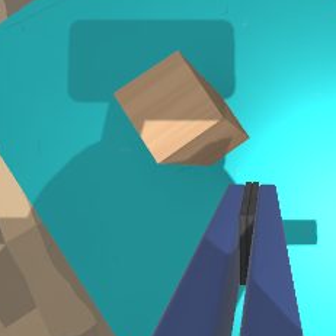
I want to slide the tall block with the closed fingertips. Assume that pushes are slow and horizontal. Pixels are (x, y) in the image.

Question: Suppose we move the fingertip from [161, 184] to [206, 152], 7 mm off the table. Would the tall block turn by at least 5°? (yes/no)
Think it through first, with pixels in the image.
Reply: In the image, it goes mostly right.
The center of mass is at [197, 121]. Projected to the push's height, it's at [214, 129].
The push's line passes below the center of mass.
Pushing right, below the center of mass, turns it counterclockwise.
Answer: yes
